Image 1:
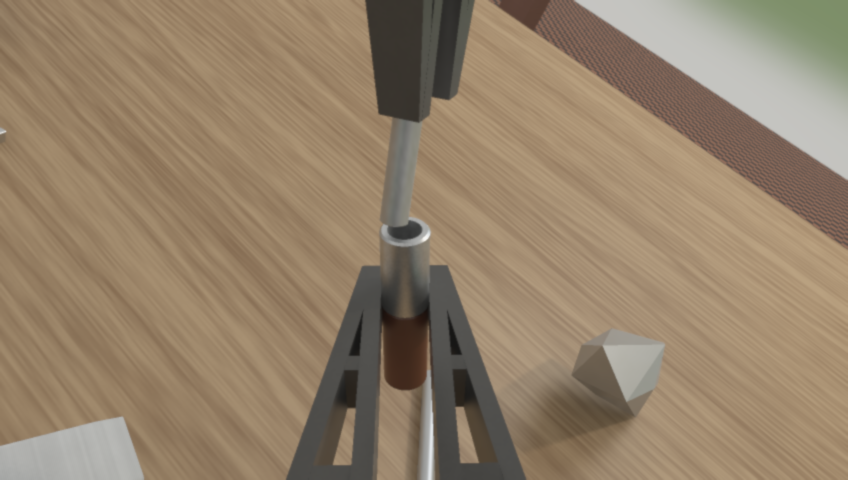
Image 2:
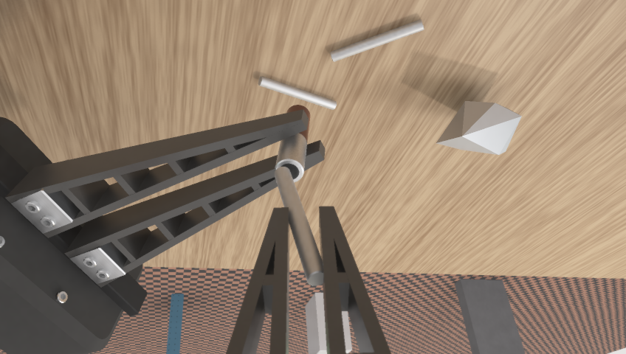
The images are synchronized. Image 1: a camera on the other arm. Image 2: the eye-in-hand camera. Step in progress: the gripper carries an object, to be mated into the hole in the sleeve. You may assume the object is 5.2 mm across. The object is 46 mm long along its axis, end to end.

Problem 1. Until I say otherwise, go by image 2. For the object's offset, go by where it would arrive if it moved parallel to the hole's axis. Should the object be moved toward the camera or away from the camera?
away from the camera
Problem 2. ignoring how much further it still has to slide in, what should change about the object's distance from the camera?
make it farther
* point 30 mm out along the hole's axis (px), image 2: [278, 234]
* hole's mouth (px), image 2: [289, 171]
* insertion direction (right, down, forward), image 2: [0.05, -0.58, 0.81]
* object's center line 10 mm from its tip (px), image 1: [400, 168]
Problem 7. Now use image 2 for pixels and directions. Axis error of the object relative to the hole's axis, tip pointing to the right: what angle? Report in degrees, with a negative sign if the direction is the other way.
-17
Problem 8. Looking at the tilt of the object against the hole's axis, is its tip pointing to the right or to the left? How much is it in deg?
17° left
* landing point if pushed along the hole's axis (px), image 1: [393, 233]
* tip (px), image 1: [393, 222]
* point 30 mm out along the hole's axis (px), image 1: [403, 71]
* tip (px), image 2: [282, 172]
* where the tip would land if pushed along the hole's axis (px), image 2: [282, 168]
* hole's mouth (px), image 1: [404, 229]
